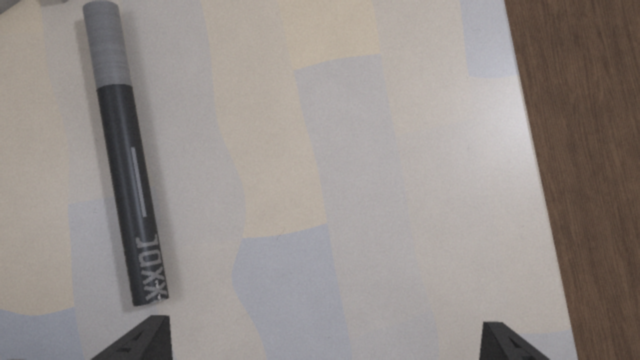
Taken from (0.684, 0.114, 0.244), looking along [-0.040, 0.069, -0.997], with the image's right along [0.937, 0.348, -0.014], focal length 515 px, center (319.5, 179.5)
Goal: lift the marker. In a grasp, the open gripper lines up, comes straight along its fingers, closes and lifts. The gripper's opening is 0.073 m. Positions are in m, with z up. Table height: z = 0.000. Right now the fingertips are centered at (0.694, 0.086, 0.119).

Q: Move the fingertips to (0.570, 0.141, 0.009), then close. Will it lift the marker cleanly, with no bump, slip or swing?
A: Yes

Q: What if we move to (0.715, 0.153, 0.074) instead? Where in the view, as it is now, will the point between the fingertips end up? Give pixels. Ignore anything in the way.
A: (456, 141)

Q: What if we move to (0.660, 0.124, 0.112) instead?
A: (251, 152)
